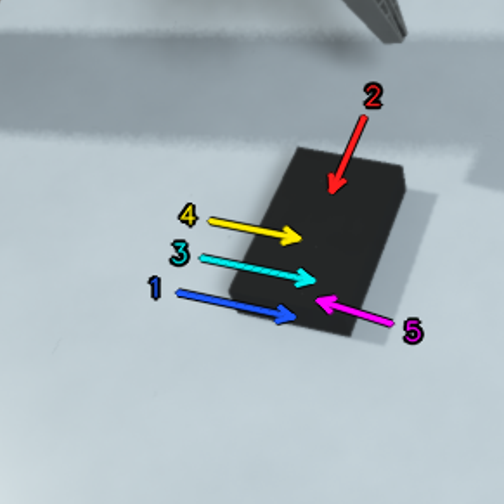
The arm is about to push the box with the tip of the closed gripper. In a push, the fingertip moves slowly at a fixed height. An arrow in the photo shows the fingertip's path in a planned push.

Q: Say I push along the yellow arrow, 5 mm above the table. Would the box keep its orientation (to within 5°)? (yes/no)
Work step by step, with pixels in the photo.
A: The push goes from (210, 221) to (298, 238).
In the photo, it goes mostly right.
The center of mass is at (322, 237). Projected to the push's height, it's at (324, 243).
The push's line passes through the center of mass.
Pushing right, through the center of mass, slides it with almost no turn.
Answer: yes
